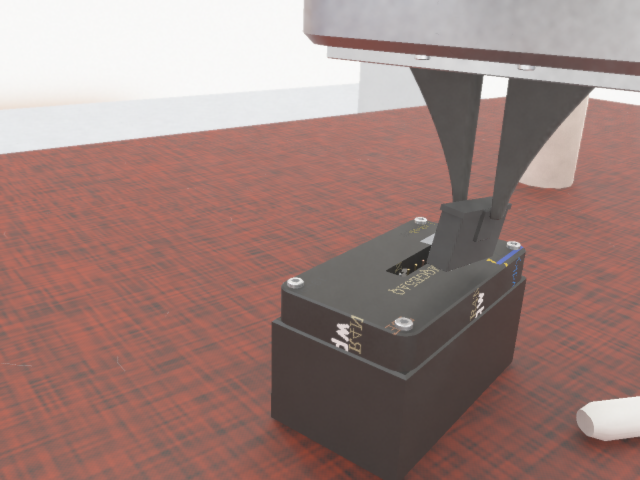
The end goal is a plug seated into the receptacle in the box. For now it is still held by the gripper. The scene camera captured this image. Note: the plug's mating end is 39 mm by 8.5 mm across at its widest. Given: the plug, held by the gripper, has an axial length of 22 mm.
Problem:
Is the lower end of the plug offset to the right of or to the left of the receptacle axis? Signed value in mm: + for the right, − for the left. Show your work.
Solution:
Bottom at (461, 259), receptacle at (420, 259)
Gap along the axis ≈ 8.8 mm
Pushed straight in, it lands at (458, 281)
Its miss has a component of 40.5 px to the right
Scale that way ≈ 2.62 px/mm
Offset = 40.5 / 2.62 = 15.5 mm
Answer: +15.5

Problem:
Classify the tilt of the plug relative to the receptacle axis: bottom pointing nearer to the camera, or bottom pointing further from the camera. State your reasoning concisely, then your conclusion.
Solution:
Bottom at (461, 259)
20 mm back along its center line: (477, 208)
If it were straight, that would be at (467, 208)
The difference has a component of 1.4 px further from the camera
At about 0.85 px/mm, that's 1.4 / 0.85 = 1.6 mm
Its top leans asin(1.6 / 20) = 5° that way, so its bottom points nearer to the camera
Answer: Nearer

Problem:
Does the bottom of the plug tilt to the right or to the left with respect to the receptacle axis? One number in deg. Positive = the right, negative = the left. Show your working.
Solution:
Bottom at (461, 259)
20 mm back along its center line: (477, 208)
If it were straight, that would be at (467, 208)
The difference has a component of 9.8 px to the right
At about 2.87 px/mm, that's 9.8 / 2.87 = 3.4 mm
Its top leans asin(3.4 / 20) = 10° that way, so its bottom points to the left
Answer: -10

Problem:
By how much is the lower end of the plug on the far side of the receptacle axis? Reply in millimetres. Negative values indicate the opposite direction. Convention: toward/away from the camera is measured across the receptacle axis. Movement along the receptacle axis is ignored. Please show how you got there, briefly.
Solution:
Bottom at (461, 259), receptacle at (420, 259)
Gap along the axis ≈ 8.8 mm
Pushed straight in, it lands at (458, 281)
Its miss has a component of 17.3 px nearer to the camera
Scale that way ≈ 1.02 px/mm
Offset = 17.3 / 1.02 = 17.0 mm
Answer: -17.0
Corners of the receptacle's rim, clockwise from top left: (384, 271), (433, 243), (452, 248), (404, 277)
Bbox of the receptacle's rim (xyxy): [384, 243, 452, 277]
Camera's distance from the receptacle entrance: 25.5 cm
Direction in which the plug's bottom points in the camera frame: [-0.22, 0.92, 0.32]
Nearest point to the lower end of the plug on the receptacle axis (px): (422, 238)
